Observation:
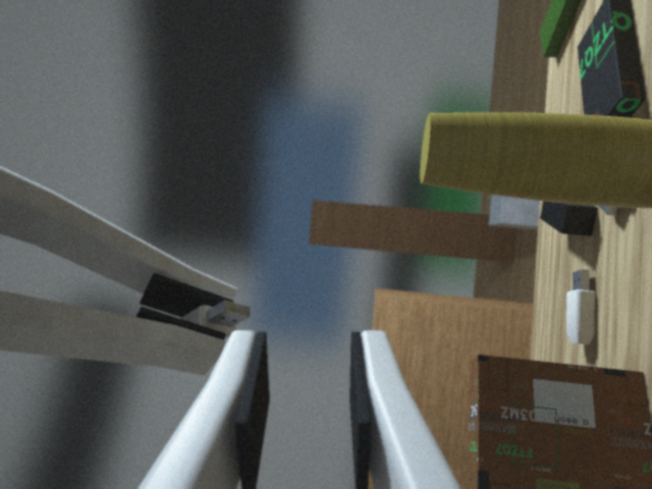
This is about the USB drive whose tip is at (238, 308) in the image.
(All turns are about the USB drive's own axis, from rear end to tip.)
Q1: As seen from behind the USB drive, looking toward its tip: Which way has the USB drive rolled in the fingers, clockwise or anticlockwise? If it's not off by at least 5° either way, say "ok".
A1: clockwise
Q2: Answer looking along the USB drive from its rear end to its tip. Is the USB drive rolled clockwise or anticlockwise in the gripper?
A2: clockwise
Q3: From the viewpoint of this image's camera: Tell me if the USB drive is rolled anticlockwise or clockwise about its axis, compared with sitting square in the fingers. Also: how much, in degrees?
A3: anticlockwise, 15.8°
